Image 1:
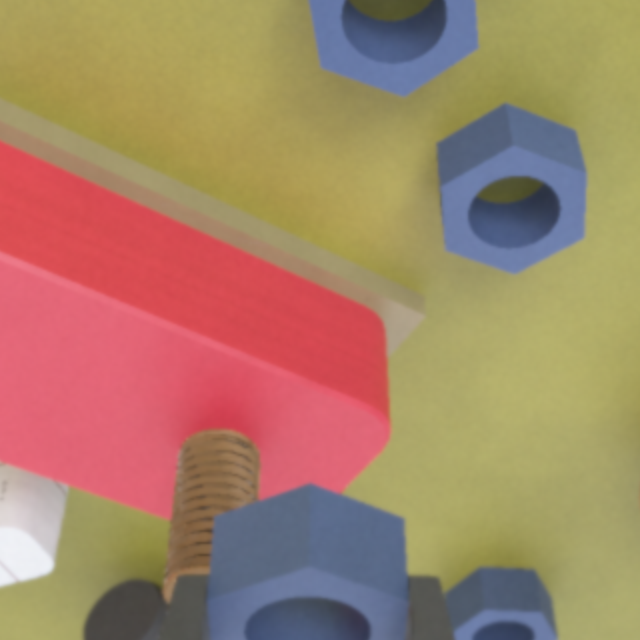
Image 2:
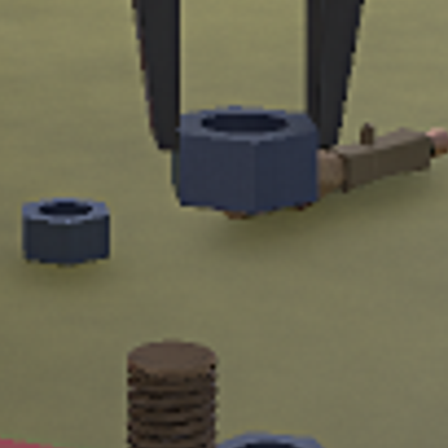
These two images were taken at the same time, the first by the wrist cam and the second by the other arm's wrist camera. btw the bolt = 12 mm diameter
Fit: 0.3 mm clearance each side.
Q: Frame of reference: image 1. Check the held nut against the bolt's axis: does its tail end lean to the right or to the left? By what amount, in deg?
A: 0°
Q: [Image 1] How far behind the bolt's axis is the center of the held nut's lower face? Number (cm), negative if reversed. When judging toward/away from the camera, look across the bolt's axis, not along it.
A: -2.97
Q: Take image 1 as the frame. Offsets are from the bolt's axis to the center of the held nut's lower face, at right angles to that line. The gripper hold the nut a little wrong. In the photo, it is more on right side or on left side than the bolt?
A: Right side
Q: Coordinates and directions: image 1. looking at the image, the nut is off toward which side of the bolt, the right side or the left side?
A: the right side
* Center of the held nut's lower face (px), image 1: (309, 547)
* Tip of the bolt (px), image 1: (208, 596)
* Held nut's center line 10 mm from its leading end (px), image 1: (308, 630)
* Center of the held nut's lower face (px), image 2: (243, 193)
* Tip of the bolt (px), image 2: (172, 355)
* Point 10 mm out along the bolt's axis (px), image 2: (172, 280)
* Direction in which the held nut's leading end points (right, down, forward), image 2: [-0.02, 0.96, 0.26]
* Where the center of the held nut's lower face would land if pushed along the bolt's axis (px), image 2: (242, 283)
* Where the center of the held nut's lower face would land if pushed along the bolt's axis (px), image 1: (310, 450)
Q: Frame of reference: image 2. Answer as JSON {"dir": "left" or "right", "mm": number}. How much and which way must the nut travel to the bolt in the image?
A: {"dir": "left", "mm": 9.4}
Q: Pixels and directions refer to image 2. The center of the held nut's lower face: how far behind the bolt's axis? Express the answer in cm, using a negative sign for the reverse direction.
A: +3.04
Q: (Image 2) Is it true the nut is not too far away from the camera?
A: No
